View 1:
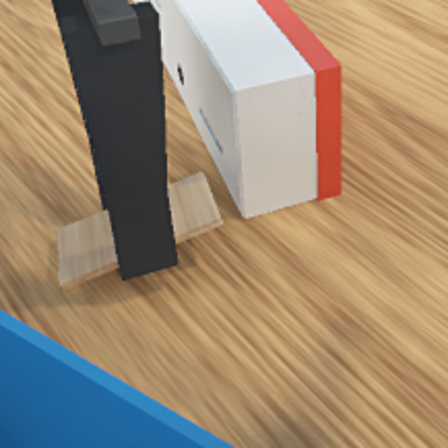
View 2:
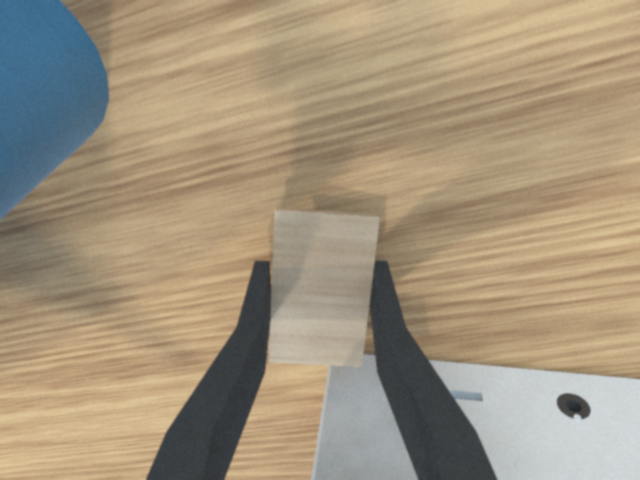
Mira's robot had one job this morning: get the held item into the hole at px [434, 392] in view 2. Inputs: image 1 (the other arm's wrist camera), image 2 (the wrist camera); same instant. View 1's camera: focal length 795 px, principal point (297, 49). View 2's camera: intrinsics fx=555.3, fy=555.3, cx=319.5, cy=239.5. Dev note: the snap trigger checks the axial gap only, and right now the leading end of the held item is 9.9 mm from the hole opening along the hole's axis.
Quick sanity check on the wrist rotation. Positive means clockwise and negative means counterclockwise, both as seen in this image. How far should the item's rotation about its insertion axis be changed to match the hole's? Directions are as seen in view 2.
7°

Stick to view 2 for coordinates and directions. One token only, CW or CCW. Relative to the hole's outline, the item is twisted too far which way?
CCW

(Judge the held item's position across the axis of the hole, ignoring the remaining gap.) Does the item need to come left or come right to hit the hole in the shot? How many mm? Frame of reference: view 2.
Right, 37.5 mm

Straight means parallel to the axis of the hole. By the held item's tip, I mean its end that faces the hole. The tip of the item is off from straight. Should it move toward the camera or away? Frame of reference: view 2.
away

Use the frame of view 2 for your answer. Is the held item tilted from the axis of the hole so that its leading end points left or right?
Left
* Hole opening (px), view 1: (209, 128)
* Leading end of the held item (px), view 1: (212, 196)
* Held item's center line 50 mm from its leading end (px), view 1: (59, 258)
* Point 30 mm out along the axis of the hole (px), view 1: (126, 149)
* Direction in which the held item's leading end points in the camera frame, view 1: [0.92, -0.35, 0.16]
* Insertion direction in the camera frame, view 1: [0.93, -0.21, 0.31]
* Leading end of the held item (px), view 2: (315, 362)
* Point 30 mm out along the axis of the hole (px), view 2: (446, 322)
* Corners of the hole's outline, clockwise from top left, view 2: (388, 383), (482, 392), (483, 401), (387, 392)
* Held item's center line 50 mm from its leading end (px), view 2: (327, 212)
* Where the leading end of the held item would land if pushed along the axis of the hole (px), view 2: (315, 383)
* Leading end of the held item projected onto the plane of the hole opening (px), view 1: (242, 188)
